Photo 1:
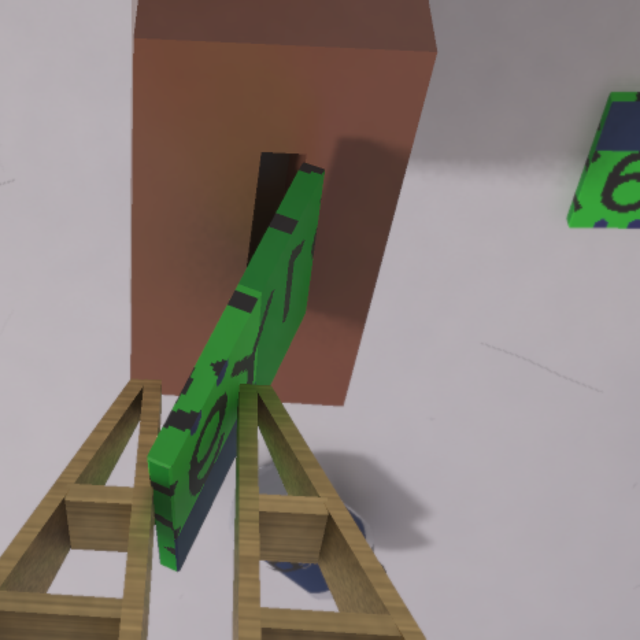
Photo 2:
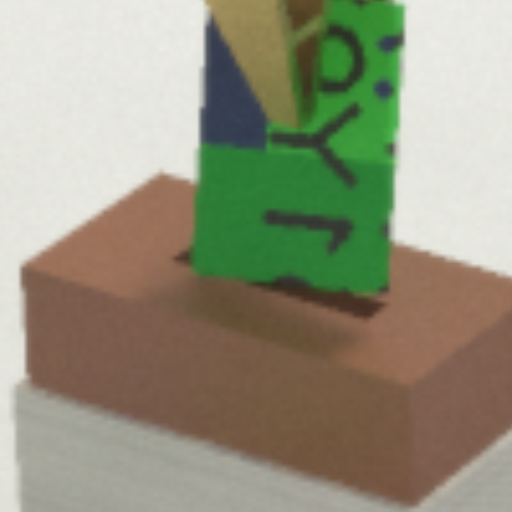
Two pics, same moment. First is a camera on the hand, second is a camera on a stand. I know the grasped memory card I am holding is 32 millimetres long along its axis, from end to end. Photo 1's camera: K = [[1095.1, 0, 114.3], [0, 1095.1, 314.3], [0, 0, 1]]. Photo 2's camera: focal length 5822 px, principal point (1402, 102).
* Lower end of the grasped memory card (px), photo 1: (305, 243)
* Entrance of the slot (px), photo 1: (269, 249)
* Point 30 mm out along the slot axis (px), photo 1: (272, 506)
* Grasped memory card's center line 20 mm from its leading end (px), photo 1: (221, 408)
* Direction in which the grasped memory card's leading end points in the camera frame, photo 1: [0.45, -0.77, 0.44]
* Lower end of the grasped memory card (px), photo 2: (288, 284)
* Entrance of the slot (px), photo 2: (279, 282)
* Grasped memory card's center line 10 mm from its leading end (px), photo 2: (294, 193)
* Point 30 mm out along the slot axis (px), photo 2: (270, 39)
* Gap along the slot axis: 2.2 mm
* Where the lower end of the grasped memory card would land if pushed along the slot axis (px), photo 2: (289, 302)
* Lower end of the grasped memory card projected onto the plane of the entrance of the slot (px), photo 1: (304, 227)

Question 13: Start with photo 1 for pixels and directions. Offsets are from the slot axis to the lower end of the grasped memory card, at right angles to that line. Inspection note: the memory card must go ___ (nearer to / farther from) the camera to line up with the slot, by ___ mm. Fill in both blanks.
Farther from, 3.1 mm

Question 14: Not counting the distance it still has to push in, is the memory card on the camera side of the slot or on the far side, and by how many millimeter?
On the camera side, 3.1 mm.

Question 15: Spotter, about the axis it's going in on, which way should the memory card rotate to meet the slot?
Clockwise

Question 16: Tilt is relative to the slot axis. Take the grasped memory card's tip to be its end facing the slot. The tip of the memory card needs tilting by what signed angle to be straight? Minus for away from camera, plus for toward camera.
-7°

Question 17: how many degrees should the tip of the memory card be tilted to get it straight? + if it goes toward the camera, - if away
-7°

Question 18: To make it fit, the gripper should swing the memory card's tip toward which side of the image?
Left

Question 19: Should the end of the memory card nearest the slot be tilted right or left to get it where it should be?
left
